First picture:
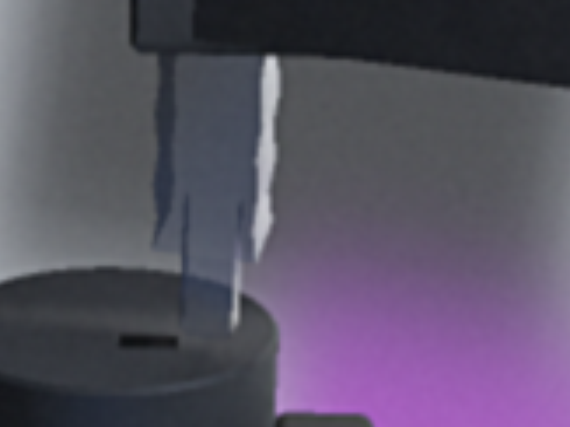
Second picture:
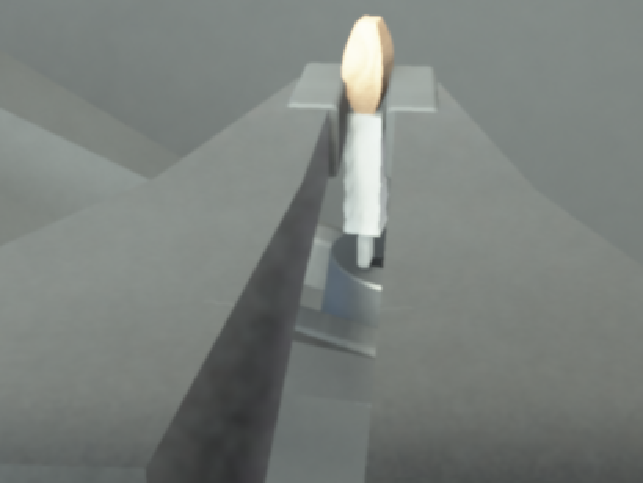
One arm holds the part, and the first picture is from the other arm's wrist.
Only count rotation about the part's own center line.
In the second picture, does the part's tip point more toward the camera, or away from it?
away
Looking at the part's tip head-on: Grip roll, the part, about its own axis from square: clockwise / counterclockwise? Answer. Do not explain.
counterclockwise
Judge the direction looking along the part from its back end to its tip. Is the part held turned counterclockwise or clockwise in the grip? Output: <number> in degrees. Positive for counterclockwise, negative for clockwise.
-10
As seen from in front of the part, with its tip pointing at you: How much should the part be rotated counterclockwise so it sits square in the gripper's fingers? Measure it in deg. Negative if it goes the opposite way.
-10
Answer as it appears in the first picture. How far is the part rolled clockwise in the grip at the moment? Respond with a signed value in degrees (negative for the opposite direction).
10
